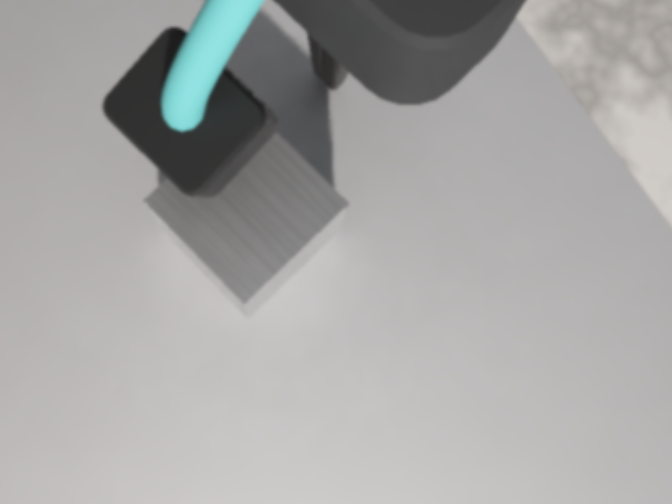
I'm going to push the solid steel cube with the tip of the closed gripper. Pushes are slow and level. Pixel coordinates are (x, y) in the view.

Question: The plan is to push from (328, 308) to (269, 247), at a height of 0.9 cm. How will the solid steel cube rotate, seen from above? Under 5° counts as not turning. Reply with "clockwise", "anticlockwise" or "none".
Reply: none
